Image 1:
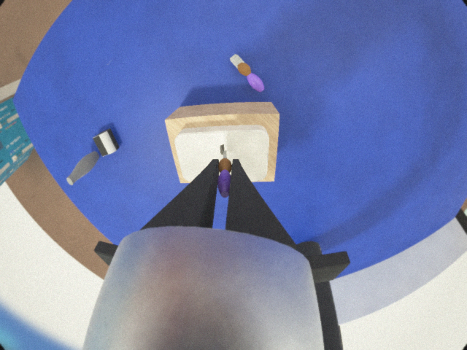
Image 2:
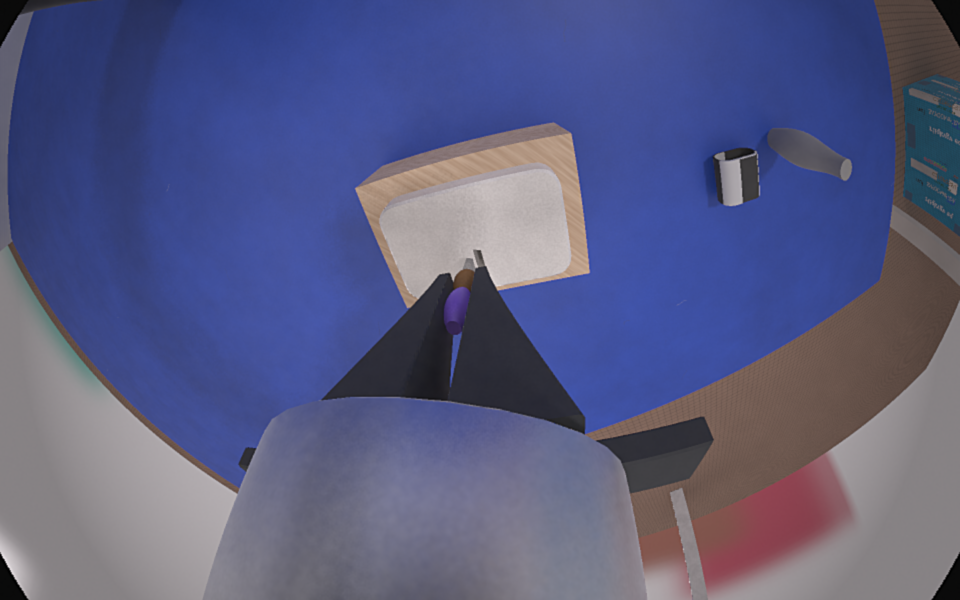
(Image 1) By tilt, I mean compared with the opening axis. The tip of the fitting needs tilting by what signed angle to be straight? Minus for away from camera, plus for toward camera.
-3°
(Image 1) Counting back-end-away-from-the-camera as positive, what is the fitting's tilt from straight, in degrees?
3 degrees
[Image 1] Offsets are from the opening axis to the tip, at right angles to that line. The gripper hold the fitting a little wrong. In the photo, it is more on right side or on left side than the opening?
Right side
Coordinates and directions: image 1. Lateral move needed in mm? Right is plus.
-2.5 mm
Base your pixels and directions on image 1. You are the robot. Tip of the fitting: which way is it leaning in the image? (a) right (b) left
b
